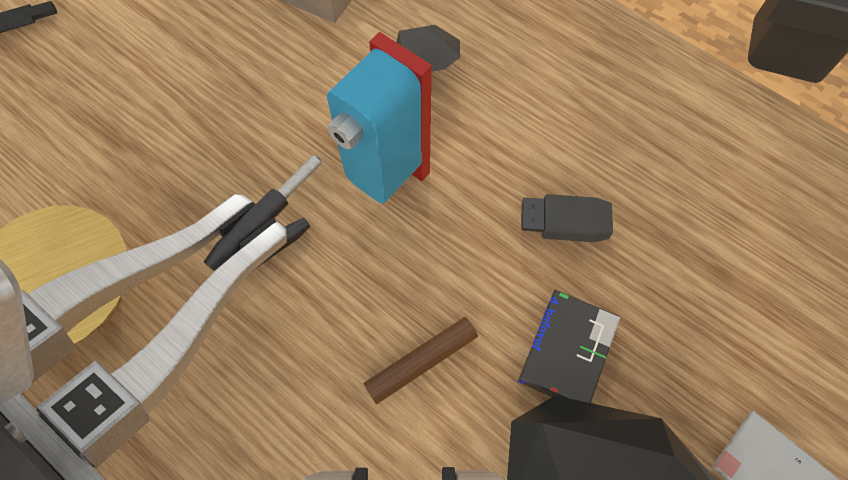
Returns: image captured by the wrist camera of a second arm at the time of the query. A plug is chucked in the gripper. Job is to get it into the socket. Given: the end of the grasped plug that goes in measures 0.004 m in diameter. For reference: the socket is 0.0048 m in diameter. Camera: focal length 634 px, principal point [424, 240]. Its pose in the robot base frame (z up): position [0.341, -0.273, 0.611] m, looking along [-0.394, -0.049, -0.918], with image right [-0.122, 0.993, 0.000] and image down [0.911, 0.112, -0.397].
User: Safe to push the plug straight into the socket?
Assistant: Yes. It's lined up and straight, so slide it straight in.
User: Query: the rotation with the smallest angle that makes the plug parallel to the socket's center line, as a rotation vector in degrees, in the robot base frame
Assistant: [0, 0, 0]
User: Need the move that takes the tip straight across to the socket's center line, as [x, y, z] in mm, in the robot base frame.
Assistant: [0.0, 0.0, 0.0]
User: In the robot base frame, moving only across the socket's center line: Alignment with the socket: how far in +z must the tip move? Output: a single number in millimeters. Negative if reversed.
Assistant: 0.0
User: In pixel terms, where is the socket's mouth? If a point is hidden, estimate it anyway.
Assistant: [339, 137]
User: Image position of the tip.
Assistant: [318, 158]
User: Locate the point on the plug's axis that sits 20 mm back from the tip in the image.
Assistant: [275, 200]
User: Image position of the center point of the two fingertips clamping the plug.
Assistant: [264, 214]
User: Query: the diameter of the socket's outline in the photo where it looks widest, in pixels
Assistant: 14
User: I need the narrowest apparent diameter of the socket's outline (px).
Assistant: 5
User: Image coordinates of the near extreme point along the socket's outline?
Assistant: [340, 136]
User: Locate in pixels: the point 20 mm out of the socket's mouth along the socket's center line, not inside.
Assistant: [297, 178]
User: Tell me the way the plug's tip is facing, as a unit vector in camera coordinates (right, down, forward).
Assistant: [0.63, -0.71, 0.31]
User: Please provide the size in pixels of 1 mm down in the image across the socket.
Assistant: 3.1
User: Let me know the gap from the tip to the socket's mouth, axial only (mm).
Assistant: 10.4
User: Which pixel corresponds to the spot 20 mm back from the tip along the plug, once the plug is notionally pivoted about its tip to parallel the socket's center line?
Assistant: [275, 200]
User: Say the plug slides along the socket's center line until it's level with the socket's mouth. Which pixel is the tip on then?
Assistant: [339, 137]
